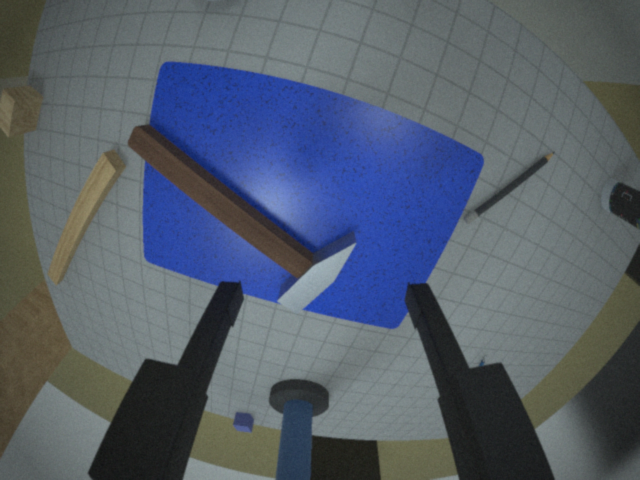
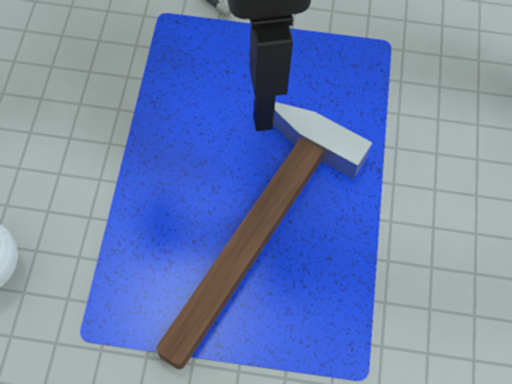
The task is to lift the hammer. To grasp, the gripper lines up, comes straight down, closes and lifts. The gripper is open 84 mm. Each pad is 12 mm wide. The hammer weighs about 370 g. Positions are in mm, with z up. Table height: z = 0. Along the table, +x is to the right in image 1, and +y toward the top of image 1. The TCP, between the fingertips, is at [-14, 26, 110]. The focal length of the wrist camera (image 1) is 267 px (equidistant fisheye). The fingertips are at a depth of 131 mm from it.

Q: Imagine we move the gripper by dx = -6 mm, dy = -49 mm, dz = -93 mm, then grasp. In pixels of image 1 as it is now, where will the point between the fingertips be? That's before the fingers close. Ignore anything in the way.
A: [317, 272]

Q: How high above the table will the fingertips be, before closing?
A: 17 mm

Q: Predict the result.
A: It's held firmly, and lifts cleanly.
